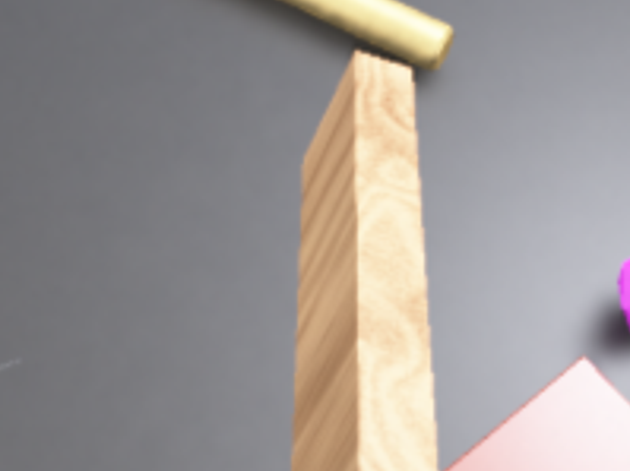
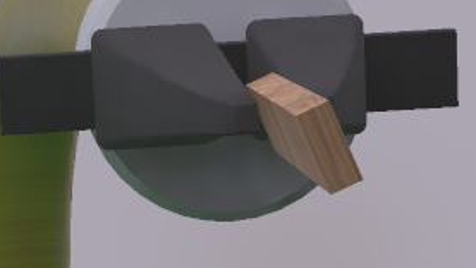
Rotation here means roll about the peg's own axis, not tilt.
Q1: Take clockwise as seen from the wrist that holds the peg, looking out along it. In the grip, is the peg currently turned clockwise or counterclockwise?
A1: clockwise

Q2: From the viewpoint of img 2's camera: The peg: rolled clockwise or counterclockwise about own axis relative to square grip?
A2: counterclockwise
